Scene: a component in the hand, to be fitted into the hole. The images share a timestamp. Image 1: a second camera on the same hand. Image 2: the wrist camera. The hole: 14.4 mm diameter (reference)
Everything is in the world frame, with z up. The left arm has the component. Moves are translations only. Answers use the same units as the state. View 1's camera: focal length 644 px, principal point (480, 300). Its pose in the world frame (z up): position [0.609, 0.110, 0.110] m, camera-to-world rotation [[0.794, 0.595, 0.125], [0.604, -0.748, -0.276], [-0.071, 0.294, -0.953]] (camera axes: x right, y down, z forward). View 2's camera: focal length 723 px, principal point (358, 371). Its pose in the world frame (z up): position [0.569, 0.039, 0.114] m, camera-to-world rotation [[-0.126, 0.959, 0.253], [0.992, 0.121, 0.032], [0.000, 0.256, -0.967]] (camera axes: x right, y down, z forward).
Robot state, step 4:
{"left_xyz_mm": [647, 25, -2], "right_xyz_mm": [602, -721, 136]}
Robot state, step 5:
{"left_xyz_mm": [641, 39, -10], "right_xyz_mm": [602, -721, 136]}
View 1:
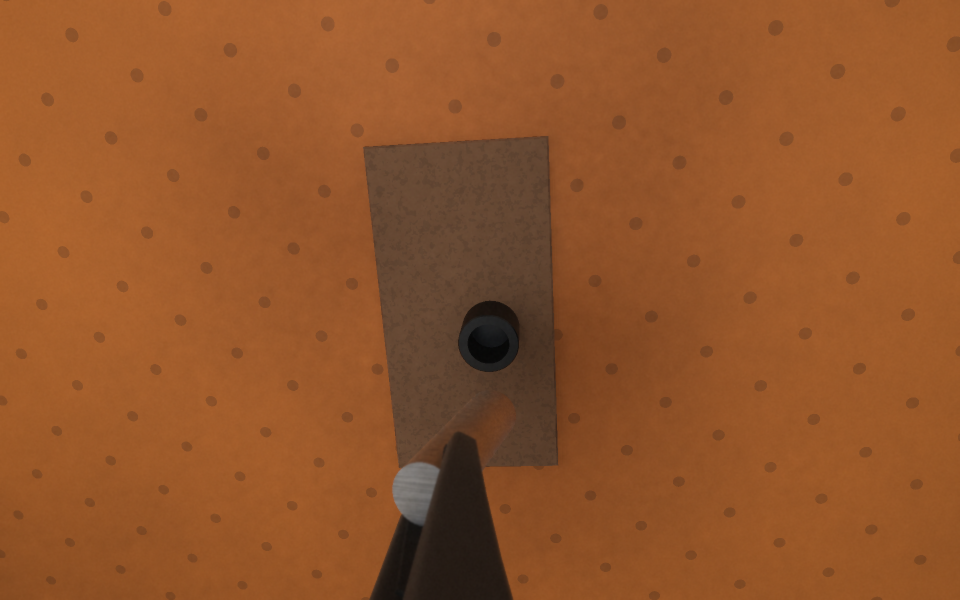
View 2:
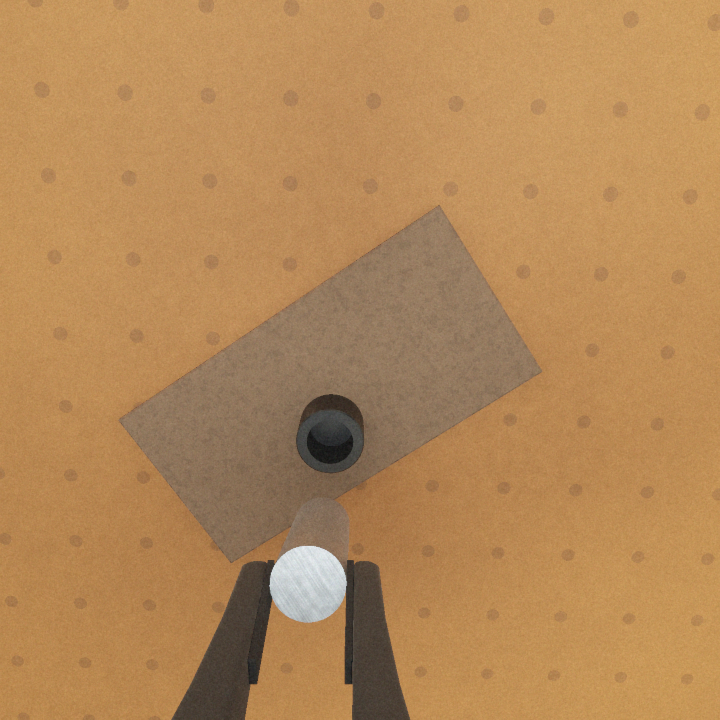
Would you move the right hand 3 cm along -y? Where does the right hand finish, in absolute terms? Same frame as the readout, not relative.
[602, -751, 136]
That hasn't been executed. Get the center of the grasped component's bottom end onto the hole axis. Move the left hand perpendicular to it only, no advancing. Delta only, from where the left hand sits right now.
[-4, 0, 0]
